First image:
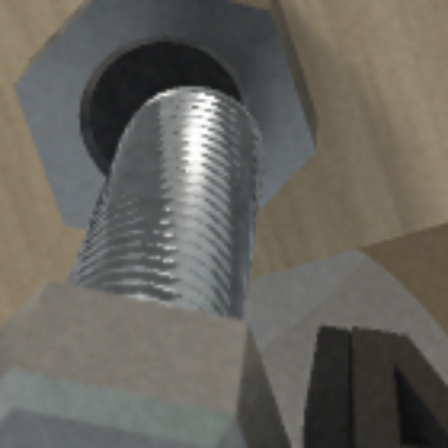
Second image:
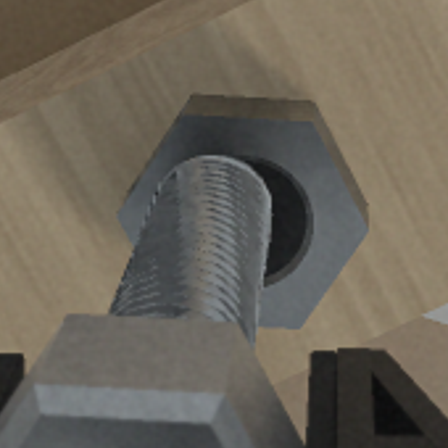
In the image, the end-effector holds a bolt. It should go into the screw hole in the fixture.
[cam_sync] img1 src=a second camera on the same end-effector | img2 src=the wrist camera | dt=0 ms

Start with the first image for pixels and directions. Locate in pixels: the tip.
(193, 152)
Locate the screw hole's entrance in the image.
(165, 119)
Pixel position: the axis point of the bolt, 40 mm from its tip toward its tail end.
(131, 391)
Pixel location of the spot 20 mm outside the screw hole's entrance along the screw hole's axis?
(135, 212)
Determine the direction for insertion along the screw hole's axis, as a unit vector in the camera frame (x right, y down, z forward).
[-0.01, -0.20, 0.98]
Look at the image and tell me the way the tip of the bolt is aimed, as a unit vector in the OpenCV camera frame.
[-0.01, -0.20, 0.98]
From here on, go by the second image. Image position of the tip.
(213, 210)
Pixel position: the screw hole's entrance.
(243, 223)
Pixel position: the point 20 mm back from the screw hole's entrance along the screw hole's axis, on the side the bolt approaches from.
(226, 303)
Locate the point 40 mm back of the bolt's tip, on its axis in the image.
(162, 398)
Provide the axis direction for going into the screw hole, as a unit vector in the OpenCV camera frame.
[-0.01, -0.20, 0.98]
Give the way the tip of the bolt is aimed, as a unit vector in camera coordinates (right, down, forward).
[-0.01, -0.20, 0.98]
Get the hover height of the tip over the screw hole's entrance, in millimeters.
1.5 mm
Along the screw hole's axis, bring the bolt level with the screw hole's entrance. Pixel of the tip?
(215, 205)
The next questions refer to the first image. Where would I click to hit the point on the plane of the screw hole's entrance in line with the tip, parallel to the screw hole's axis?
(195, 146)
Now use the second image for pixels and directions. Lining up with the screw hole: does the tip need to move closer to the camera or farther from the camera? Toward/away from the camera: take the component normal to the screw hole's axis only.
farther
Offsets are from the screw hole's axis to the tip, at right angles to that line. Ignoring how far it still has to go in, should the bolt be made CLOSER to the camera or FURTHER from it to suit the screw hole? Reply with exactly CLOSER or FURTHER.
FURTHER
